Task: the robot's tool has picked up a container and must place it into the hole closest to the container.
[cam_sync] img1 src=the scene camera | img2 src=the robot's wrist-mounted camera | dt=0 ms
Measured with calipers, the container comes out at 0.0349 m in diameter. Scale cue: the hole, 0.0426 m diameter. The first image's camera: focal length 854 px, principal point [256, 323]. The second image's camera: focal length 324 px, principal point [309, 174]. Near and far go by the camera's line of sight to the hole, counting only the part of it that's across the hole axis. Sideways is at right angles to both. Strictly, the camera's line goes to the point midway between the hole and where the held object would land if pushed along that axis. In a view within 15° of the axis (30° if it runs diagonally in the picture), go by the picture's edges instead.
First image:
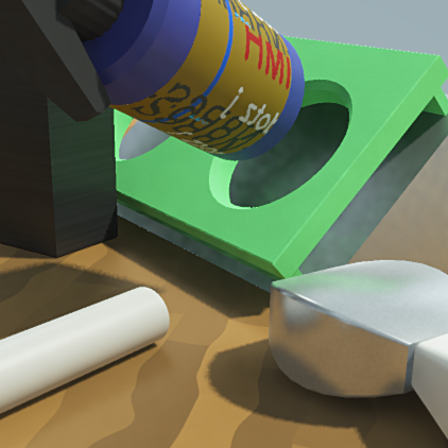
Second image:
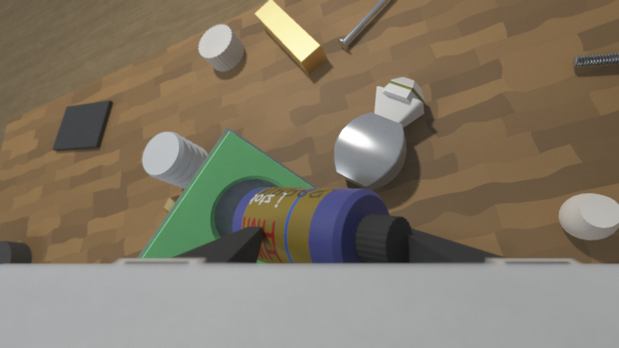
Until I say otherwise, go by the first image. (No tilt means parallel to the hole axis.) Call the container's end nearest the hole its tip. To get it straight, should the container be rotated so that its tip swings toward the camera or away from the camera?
Toward the camera
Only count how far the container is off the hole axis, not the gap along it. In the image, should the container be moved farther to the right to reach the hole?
No
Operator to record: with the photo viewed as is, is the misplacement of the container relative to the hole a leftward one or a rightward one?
Rightward
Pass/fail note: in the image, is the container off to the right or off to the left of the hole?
Off to the right
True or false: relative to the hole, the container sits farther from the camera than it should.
False
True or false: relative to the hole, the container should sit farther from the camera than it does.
True
